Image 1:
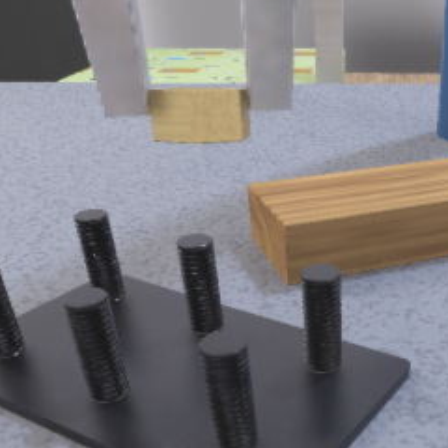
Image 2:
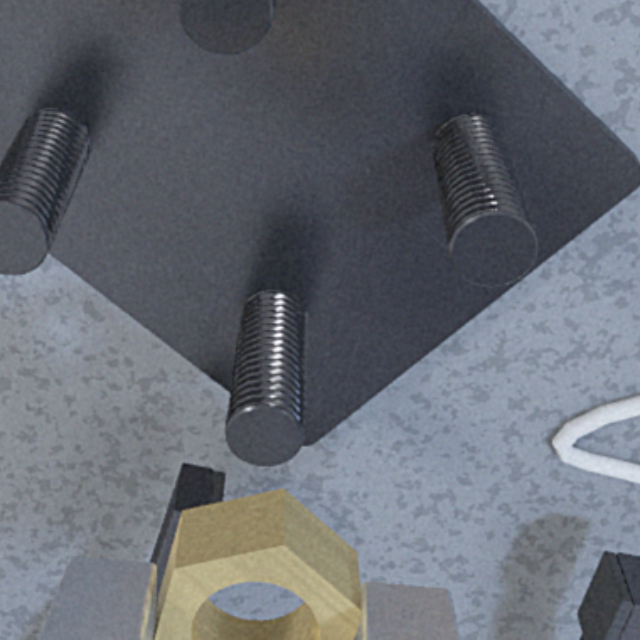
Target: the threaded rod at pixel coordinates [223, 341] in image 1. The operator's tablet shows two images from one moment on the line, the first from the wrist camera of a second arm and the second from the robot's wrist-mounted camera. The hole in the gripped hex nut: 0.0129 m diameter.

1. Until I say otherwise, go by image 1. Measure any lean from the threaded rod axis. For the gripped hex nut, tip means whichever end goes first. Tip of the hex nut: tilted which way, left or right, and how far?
2° to the left

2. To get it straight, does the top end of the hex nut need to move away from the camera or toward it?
Toward

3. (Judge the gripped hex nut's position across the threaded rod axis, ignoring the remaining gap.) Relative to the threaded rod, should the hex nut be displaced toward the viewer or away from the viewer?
Toward the viewer

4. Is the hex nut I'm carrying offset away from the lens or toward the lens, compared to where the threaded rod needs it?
It's offset away from the lens.

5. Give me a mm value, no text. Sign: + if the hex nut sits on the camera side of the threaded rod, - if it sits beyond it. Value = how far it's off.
-17

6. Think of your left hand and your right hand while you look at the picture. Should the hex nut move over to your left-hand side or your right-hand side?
It should move over to the left-hand side.

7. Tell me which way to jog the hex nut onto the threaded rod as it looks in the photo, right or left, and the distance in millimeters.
Left, 1 millimeter
